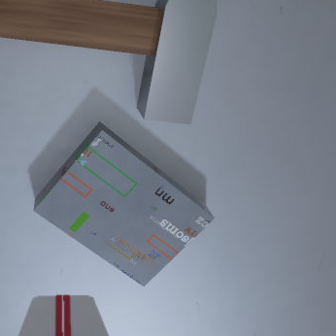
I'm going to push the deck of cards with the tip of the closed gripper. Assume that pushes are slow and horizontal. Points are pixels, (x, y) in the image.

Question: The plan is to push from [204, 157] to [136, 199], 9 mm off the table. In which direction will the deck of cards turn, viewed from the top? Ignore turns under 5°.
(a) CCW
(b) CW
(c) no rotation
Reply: c
